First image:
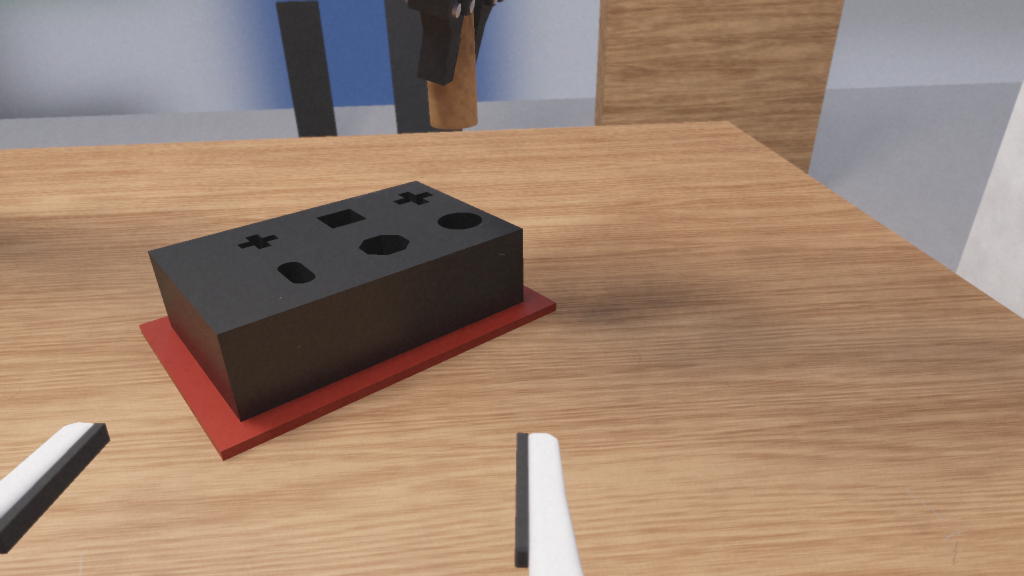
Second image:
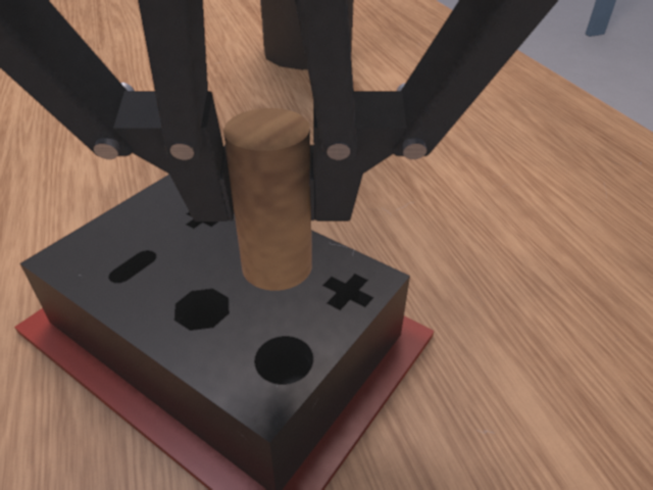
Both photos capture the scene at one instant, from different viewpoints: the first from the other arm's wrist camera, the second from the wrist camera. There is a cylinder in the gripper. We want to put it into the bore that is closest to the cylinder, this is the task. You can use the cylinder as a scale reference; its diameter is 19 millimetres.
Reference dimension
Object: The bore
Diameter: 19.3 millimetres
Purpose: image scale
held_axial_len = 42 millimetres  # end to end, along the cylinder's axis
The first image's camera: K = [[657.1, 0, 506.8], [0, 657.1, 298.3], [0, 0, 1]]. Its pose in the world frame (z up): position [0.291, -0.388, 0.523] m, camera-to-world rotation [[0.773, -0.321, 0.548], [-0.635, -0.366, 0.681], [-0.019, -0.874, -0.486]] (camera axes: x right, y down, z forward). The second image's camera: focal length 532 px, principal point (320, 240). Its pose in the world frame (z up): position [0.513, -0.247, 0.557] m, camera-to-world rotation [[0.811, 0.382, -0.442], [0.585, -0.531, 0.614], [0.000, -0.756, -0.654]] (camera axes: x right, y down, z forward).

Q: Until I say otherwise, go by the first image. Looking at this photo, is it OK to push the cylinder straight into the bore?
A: Yes. It's lined up and straight, so push it straight in.
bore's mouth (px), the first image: (459, 220)
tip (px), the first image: (454, 123)
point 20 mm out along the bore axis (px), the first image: (457, 176)
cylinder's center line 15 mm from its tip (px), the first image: (452, 84)
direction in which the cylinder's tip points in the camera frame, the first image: [0.02, 0.87, 0.49]
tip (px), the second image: (277, 265)
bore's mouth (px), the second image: (284, 359)
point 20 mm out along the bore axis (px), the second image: (281, 318)
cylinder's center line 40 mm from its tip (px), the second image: (267, 135)
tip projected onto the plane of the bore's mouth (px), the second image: (284, 359)
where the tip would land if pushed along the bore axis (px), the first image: (459, 220)
